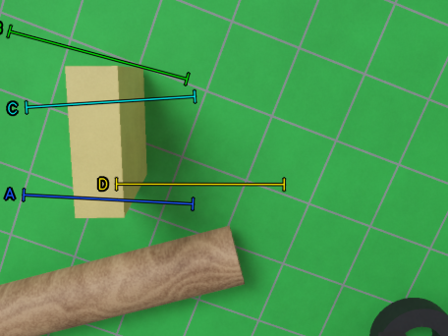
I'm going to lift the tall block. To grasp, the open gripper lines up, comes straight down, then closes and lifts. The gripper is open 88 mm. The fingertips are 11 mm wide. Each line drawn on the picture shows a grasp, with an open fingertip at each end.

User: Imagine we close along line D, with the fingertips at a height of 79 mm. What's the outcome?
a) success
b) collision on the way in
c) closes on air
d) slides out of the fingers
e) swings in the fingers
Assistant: b
